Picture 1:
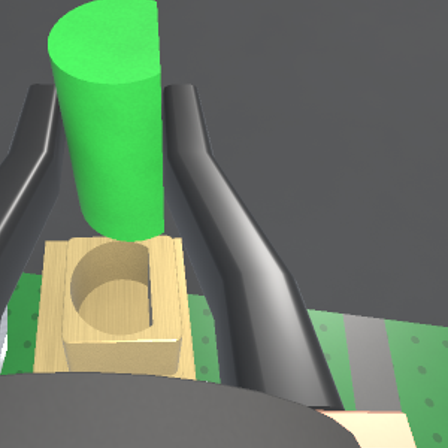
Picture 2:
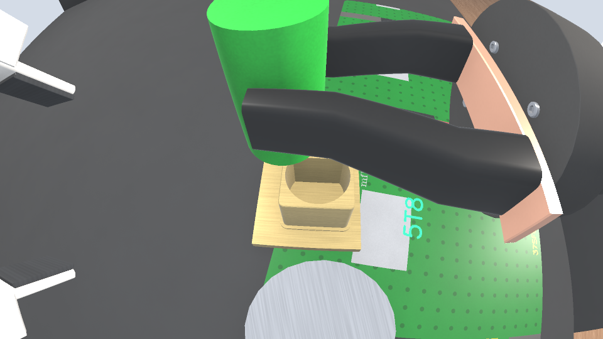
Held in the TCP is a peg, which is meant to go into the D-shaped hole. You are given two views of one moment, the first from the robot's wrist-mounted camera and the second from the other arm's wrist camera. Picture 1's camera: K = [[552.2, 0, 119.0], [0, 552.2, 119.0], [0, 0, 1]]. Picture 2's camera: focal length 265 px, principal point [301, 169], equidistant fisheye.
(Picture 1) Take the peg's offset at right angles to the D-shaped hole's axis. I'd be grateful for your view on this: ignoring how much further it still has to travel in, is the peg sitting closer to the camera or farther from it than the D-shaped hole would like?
farther
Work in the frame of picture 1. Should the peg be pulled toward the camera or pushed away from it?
pulled
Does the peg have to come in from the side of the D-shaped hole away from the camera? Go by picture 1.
Yes
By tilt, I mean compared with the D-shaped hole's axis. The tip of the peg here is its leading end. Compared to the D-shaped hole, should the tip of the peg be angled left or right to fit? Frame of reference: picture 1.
Left.
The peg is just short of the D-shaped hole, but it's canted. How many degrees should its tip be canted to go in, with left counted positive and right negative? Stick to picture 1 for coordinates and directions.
+3°
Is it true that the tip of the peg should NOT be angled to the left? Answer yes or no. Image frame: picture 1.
no
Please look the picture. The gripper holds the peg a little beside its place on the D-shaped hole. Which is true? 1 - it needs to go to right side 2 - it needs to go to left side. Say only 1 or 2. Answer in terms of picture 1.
2
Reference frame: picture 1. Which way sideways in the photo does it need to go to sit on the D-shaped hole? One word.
left
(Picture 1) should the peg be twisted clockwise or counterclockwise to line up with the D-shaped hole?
counterclockwise
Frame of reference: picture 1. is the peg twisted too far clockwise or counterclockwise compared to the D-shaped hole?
clockwise
